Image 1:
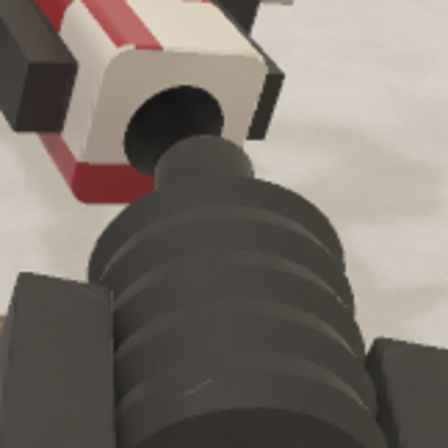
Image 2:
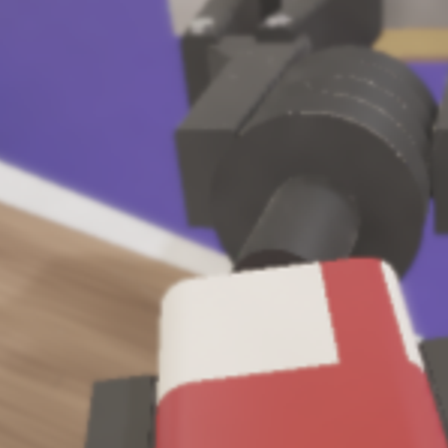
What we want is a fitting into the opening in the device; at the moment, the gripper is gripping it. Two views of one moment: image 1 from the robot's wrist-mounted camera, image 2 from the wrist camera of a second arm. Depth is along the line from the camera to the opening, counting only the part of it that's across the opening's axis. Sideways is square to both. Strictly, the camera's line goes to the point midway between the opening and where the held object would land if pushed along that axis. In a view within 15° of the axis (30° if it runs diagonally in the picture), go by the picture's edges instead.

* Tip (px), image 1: (203, 173)
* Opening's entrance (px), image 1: (174, 132)
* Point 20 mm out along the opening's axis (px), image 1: (239, 219)
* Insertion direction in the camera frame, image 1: [-0.34, -0.57, 0.75]
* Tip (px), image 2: (278, 294)
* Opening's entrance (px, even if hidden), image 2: (281, 359)
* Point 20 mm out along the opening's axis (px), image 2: (268, 248)
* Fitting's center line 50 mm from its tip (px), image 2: (354, 131)
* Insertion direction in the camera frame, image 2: [0.08, 0.58, -0.81]
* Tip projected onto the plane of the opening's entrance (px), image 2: (286, 356)
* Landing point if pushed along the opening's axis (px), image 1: (170, 130)
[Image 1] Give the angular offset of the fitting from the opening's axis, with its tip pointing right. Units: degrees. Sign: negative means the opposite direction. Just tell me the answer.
17.3
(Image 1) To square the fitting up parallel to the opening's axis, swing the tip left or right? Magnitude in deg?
Left, 17.3°
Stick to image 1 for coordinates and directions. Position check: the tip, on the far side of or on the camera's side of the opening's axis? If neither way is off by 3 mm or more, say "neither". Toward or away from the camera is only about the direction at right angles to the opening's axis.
neither
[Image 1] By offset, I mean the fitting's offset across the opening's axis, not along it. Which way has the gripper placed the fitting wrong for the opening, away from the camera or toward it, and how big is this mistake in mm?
Toward the camera, 0.6 mm.
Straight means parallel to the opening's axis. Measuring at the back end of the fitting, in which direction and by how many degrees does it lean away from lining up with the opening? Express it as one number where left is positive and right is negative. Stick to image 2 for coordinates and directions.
-17.5°
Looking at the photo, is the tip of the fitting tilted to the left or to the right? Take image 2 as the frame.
To the left.
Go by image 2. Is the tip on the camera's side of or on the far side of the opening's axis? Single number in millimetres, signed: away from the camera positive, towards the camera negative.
-0.3
